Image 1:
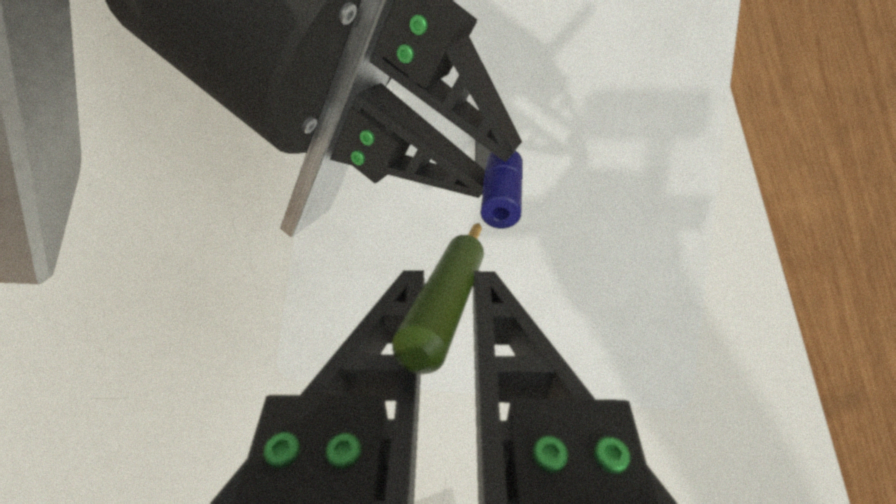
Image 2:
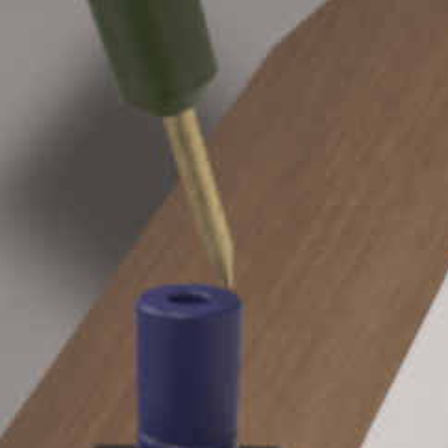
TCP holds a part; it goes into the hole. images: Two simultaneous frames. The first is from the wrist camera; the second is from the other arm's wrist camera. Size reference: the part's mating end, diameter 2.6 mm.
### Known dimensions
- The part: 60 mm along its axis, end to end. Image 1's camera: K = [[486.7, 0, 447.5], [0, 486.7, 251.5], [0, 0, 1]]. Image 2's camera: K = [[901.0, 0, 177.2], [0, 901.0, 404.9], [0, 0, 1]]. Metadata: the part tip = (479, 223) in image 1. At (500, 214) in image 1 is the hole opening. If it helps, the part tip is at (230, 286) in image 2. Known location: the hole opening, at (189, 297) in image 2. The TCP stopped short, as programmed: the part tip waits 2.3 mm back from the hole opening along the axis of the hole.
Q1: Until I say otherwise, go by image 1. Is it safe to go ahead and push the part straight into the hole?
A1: Not yet. Swing the part's back end 6 degrees to the right and 22 degrees further from the camera, pivoting on its leading end. Move the part 0.0052 m to the right and 0.0017 m nearer to the camera. Then guide it straight in.
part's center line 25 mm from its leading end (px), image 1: (461, 261)
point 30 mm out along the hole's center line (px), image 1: (493, 305)
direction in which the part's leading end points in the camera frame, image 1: [0.21, -0.37, 0.91]
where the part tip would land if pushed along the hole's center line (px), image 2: (229, 310)
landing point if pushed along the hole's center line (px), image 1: (479, 217)
